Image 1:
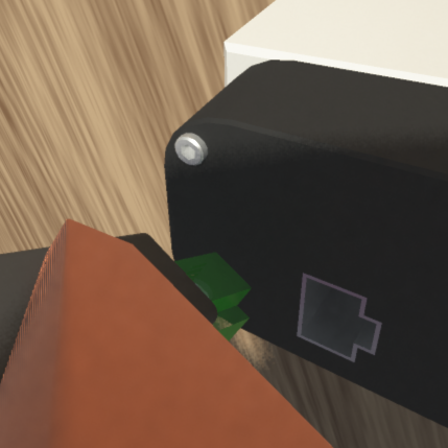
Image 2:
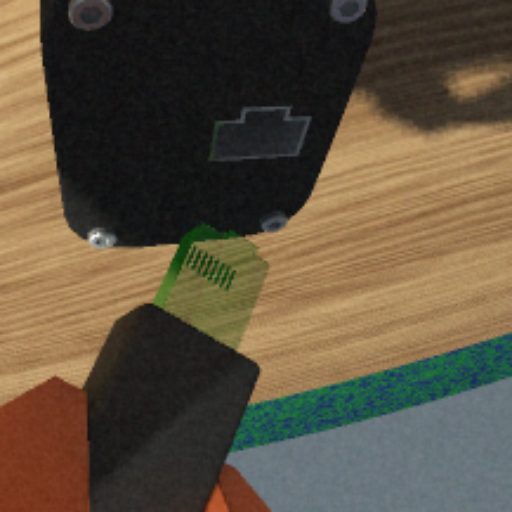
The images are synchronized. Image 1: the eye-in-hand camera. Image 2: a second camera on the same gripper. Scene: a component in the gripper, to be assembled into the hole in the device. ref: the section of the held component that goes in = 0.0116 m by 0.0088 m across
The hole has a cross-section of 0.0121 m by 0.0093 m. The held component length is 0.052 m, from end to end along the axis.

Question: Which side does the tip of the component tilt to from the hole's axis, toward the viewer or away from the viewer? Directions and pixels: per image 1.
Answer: Away
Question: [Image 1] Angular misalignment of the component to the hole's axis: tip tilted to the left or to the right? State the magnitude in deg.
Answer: Right, 14°
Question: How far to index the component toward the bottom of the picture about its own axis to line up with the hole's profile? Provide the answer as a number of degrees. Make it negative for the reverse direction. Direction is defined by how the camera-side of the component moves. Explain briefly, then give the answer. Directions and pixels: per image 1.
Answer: Across its tip, its midline runs from (188, 276) to (233, 324)
Matched to the hole, that would run from (183, 285) to (238, 314)
So it's rolled about 21° toward the bottom of the picture
Final answer: -21
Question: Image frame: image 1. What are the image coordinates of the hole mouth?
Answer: (329, 318)
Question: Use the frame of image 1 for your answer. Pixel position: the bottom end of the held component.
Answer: (210, 299)
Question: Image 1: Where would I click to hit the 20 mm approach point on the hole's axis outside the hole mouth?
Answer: (258, 430)
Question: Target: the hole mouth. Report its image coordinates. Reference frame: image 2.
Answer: (259, 139)
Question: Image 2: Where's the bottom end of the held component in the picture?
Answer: (226, 249)
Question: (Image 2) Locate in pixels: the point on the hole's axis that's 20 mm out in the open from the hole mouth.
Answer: (297, 268)
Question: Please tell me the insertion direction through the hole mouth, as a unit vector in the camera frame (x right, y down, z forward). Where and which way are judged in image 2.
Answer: [-0.13, -0.86, 0.49]
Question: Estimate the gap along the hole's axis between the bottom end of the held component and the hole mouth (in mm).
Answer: 9.1 mm
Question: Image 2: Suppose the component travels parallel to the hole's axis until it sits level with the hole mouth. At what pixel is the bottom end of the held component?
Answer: (214, 197)
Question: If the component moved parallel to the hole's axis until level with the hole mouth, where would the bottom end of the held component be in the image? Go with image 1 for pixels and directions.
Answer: (242, 258)
